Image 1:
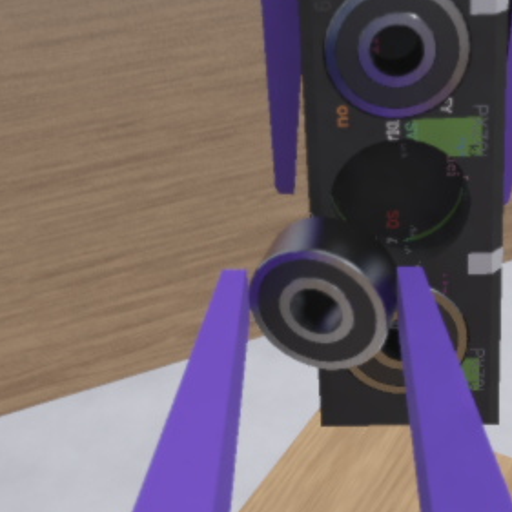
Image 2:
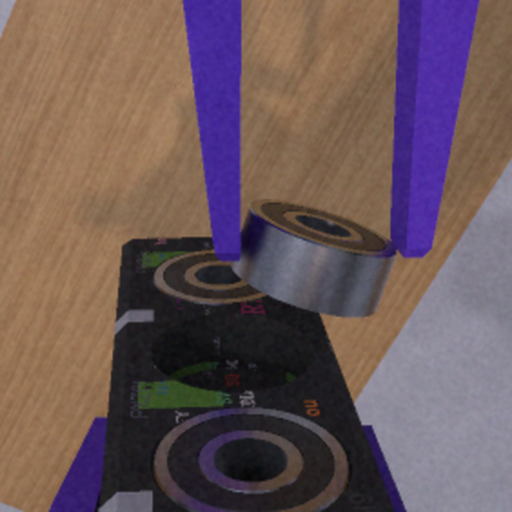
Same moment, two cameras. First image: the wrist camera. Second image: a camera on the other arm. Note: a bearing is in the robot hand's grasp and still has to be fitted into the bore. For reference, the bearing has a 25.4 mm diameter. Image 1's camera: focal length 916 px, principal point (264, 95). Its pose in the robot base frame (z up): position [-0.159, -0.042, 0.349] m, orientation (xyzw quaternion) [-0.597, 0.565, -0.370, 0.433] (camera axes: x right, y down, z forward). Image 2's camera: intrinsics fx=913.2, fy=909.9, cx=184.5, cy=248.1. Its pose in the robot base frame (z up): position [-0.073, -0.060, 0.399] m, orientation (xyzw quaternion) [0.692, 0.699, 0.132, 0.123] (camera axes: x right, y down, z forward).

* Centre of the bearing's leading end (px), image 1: (332, 276)
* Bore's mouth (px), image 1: (399, 203)
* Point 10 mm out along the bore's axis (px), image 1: (404, 228)
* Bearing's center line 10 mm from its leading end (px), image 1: (317, 309)
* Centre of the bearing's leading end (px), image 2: (303, 284)
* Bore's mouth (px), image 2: (232, 349)
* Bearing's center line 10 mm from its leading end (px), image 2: (321, 229)
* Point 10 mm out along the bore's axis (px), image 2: (232, 293)
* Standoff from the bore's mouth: 6 mm
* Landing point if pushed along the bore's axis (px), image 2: (302, 315)
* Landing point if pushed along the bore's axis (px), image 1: (332, 260)
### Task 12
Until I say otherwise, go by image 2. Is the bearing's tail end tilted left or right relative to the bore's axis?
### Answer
Right
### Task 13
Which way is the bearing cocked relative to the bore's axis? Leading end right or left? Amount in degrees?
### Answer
Left, 16 degrees
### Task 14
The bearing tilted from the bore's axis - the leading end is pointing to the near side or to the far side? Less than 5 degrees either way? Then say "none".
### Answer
Near side
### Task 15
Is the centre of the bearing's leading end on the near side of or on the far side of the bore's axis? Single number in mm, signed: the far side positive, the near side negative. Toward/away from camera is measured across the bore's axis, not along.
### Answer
13
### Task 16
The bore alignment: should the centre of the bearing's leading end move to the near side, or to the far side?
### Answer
Near side
